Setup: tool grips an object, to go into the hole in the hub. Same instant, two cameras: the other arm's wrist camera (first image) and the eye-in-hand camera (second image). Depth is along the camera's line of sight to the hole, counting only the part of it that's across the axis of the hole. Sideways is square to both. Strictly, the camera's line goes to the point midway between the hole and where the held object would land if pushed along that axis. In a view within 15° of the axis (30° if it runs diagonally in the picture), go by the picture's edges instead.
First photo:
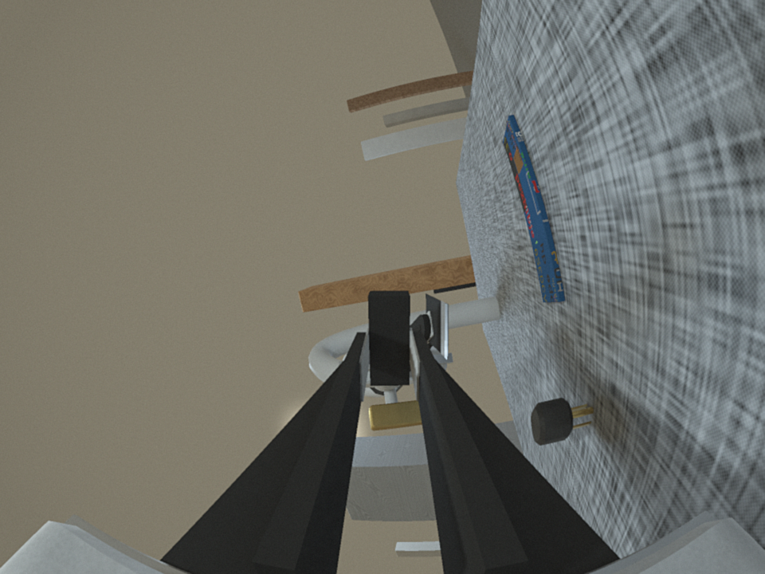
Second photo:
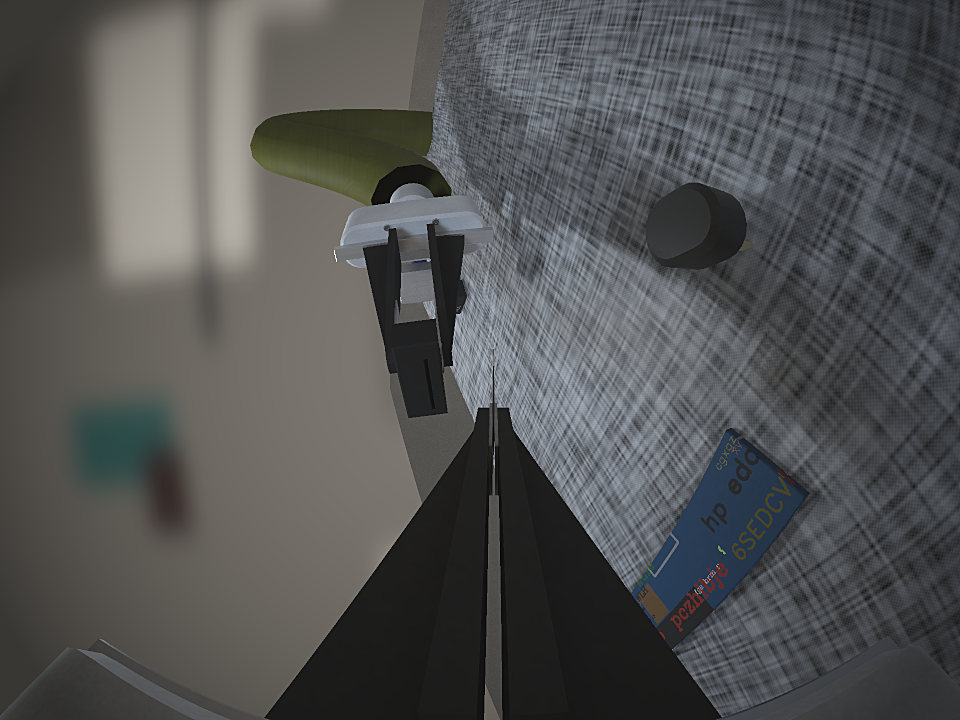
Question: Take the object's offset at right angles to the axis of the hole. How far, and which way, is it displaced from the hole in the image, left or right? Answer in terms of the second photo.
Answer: 27.3 mm right

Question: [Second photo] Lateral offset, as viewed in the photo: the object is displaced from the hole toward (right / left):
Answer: Right

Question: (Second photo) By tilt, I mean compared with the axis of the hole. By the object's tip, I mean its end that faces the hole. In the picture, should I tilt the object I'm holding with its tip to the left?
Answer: Yes

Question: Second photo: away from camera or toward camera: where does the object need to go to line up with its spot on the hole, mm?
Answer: away from camera, 1.0 mm

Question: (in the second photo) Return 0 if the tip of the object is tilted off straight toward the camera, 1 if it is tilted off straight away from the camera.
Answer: 1

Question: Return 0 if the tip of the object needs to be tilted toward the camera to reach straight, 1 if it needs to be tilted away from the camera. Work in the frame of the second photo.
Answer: 0

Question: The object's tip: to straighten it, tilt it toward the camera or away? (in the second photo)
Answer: Toward, by 2°.
